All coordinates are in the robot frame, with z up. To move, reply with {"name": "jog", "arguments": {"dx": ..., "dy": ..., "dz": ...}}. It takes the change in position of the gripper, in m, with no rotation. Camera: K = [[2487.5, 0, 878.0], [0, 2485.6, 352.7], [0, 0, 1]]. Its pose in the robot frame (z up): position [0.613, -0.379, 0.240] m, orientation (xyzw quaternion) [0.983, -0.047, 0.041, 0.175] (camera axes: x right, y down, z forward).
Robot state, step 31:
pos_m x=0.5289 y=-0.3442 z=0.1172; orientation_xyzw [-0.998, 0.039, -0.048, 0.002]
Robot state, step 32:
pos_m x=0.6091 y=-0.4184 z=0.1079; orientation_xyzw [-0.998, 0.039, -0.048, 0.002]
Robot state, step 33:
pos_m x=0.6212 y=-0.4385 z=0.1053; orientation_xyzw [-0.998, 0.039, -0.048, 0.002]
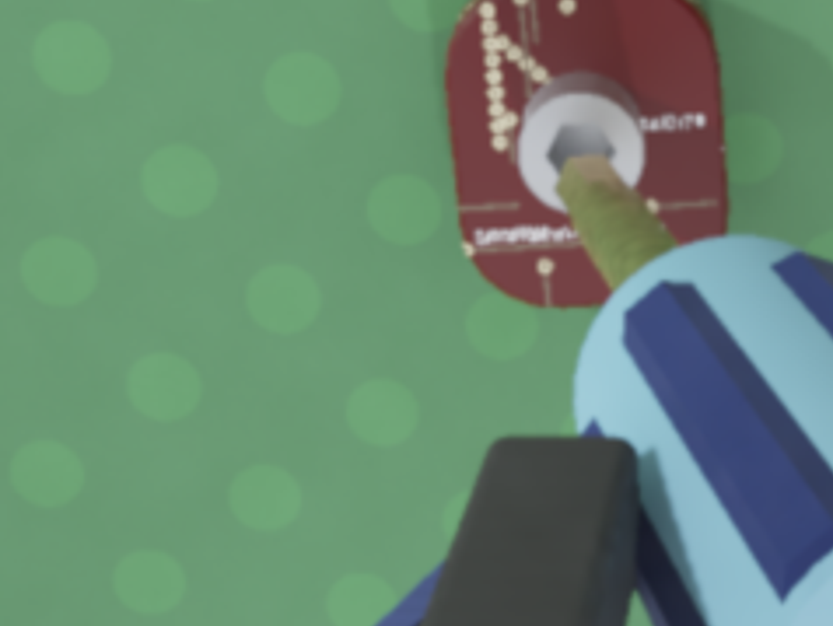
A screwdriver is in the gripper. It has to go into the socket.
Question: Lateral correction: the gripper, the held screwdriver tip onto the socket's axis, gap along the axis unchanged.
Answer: {"name": "jog", "arguments": {"dx": -0.0007, "dy": 0.0004, "dz": 0.0000}}

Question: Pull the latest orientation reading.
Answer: [-0.998, 0.039, -0.048, 0.002]
